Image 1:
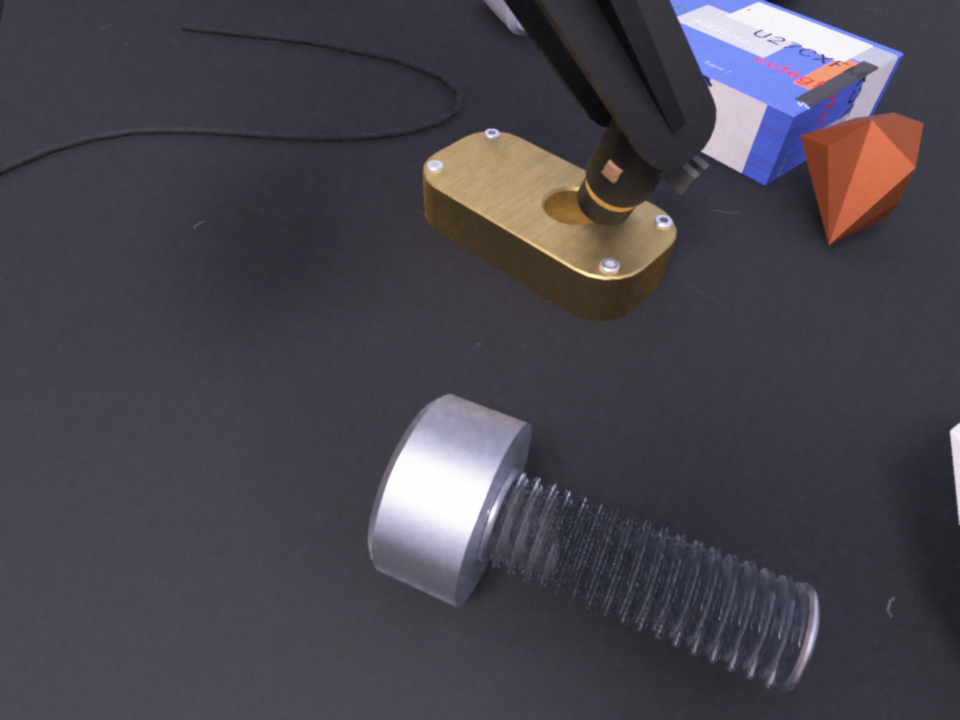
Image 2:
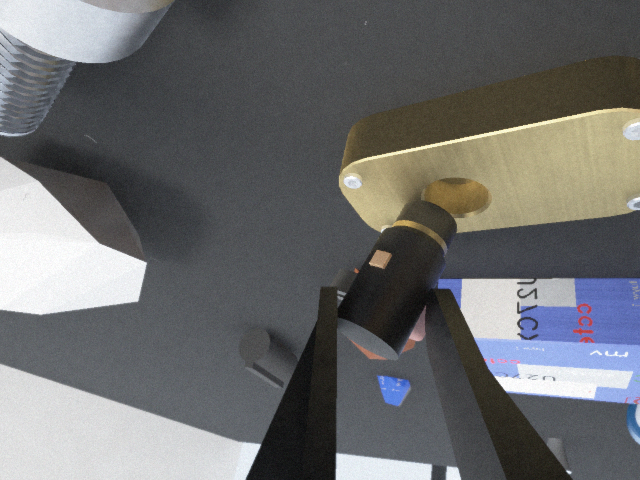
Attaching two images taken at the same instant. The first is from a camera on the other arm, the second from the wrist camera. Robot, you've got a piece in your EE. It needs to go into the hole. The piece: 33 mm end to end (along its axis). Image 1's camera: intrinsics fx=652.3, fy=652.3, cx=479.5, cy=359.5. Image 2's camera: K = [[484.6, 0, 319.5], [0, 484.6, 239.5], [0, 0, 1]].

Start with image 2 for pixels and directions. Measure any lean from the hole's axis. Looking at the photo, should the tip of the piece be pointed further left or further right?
It should be pointed further left.
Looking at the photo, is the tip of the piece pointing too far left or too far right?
It's pointing too far right.
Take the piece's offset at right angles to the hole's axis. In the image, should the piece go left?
No
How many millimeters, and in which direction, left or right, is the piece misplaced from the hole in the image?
5.2 mm, left
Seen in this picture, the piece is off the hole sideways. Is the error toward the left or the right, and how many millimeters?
Toward the left, 5.2 mm
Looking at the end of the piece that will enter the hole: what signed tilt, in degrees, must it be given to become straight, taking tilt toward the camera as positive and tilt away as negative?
-3°
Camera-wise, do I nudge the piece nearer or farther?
nearer
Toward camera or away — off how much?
4.7 mm away from the camera.
